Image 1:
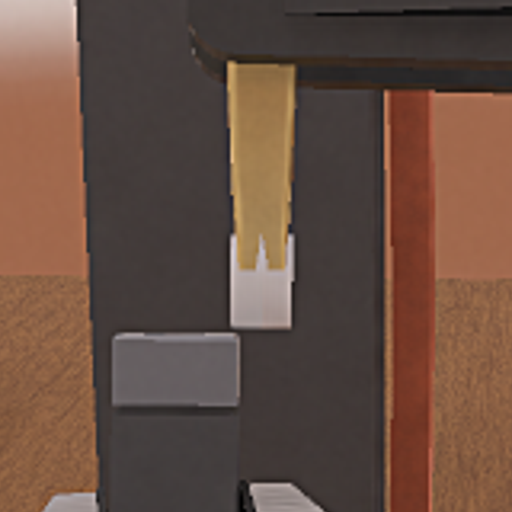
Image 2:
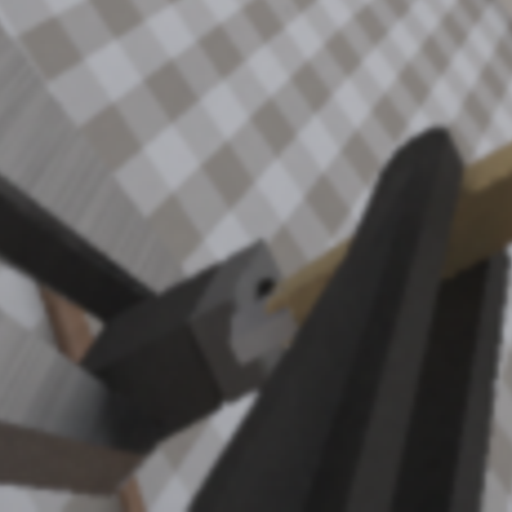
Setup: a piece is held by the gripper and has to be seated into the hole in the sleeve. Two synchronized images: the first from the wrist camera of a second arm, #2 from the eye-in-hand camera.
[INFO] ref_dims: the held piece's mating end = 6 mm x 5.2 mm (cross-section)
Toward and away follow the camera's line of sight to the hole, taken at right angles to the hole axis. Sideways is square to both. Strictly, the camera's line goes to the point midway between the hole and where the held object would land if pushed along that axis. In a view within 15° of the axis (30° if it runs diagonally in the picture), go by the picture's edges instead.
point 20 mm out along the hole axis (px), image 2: (409, 230)
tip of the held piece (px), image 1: (260, 327)
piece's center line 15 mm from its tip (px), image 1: (261, 153)

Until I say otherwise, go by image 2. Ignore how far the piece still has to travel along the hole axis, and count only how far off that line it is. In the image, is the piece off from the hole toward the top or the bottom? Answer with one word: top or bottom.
bottom

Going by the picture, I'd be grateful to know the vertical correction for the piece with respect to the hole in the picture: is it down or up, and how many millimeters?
Up, 1.6 mm
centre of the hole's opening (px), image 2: (268, 306)
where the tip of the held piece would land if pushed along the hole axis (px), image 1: (260, 334)

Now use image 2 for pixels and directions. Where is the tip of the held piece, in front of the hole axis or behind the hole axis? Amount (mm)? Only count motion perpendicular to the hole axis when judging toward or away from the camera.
7.2 mm in front

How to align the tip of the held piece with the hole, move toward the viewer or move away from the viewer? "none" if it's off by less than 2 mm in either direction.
away
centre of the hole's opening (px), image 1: (178, 333)
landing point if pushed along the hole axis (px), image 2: (238, 338)
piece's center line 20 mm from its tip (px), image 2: (393, 255)
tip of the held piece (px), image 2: (243, 335)

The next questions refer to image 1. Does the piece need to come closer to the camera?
No.
